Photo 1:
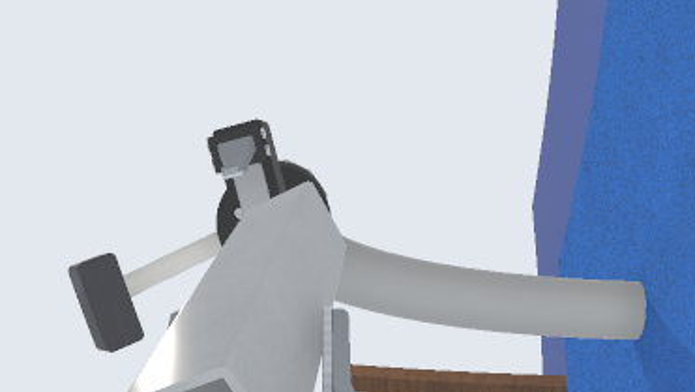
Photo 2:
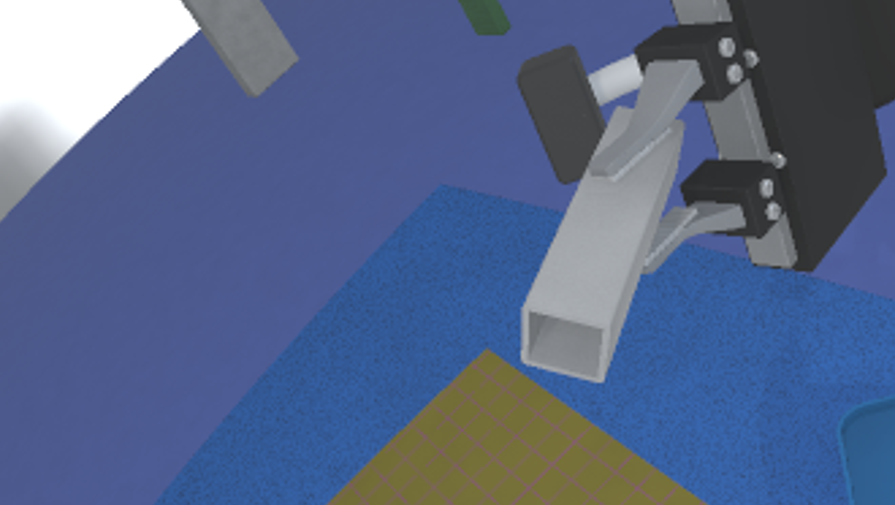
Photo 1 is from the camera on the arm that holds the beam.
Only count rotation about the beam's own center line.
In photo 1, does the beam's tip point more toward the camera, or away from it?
Away
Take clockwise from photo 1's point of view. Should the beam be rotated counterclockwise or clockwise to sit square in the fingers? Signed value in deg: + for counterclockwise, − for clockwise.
-26
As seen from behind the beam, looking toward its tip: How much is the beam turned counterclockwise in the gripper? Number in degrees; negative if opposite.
26
